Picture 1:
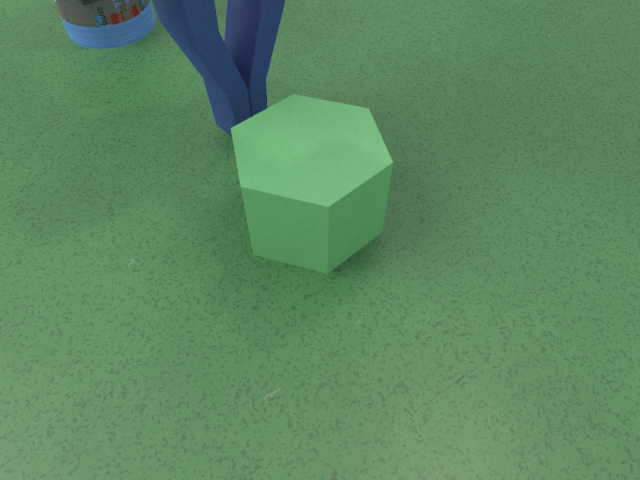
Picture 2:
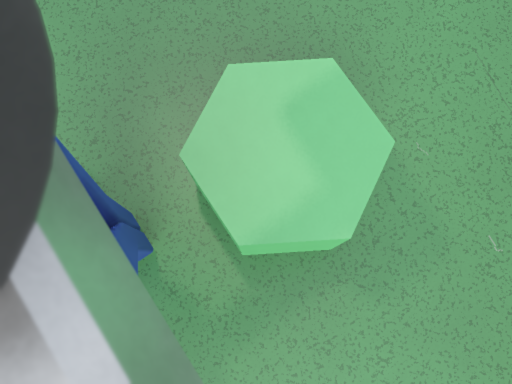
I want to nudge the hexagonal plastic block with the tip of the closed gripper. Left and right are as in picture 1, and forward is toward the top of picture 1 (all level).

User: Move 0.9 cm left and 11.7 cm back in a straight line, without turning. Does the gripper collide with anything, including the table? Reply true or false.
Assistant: true
